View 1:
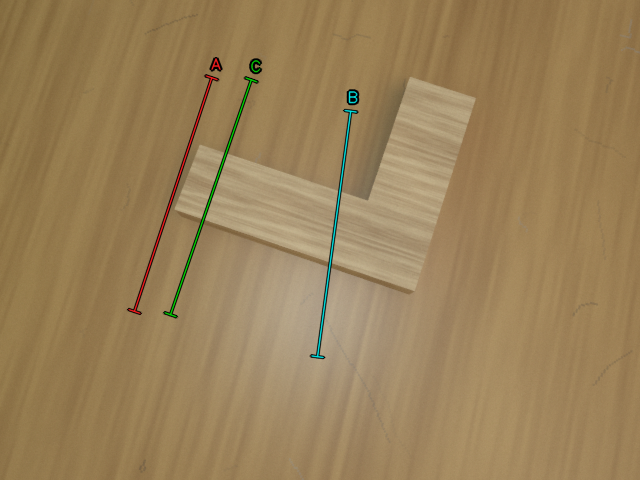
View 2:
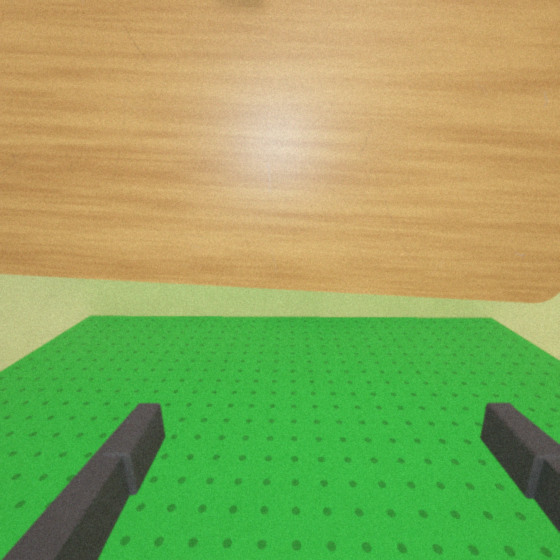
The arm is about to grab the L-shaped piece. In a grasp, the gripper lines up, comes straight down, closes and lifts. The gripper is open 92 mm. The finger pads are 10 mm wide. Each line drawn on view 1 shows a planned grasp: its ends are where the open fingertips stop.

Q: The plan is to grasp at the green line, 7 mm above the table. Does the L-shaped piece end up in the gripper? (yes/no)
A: yes
